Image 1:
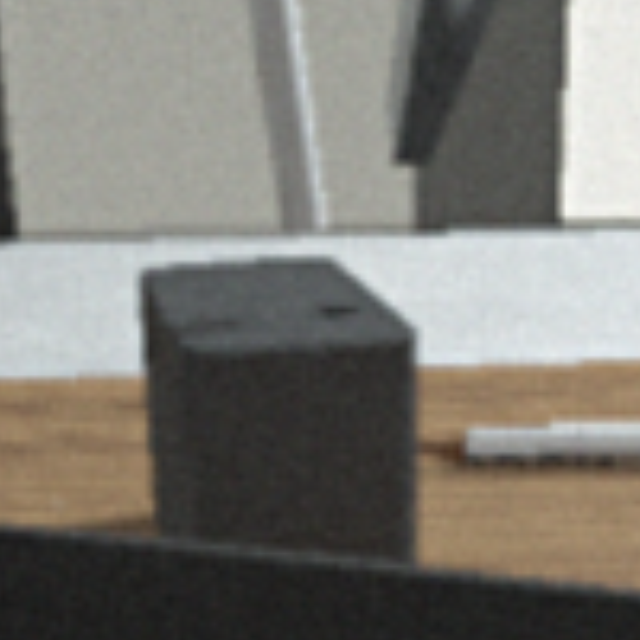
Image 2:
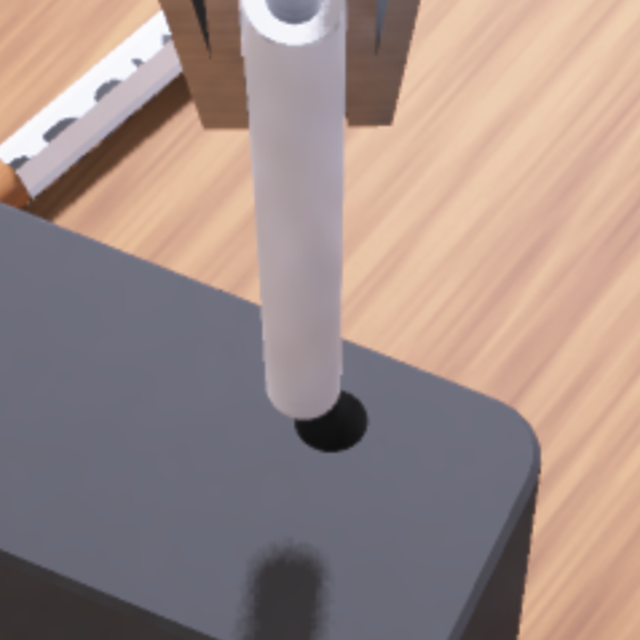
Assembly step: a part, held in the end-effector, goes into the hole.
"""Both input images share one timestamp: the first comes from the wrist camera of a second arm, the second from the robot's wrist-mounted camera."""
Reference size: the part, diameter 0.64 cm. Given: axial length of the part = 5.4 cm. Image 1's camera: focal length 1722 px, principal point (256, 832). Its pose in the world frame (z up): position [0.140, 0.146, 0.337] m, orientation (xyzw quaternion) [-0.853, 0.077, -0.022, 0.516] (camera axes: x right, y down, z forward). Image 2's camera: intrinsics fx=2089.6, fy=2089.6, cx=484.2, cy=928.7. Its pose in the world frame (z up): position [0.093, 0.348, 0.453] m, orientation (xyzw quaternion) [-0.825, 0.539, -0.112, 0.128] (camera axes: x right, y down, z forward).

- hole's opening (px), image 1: (336, 310)
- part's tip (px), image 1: (303, 228)
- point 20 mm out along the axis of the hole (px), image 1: (333, 163)
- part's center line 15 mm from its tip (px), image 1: (287, 117)
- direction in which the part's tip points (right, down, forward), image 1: [0.16, 0.82, 0.55]
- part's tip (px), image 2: (303, 384)
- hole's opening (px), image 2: (331, 420)
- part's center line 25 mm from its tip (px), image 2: (299, 238)
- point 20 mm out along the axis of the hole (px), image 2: (325, 284)
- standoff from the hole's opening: 11.6 mm
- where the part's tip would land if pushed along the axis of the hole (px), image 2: (307, 457)
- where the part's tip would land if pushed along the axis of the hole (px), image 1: (306, 312)
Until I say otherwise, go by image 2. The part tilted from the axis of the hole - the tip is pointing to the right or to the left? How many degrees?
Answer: 1.0° left
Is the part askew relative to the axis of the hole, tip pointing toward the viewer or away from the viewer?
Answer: away
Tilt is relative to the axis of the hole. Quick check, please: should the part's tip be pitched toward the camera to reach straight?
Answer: Yes
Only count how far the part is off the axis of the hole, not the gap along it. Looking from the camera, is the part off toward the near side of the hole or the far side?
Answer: Near side
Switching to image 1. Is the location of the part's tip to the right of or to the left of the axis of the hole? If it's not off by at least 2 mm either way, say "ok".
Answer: left
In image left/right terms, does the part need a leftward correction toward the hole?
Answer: No
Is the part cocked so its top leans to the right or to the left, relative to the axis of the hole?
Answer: left
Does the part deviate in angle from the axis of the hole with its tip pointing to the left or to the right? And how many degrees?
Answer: 6.8° right
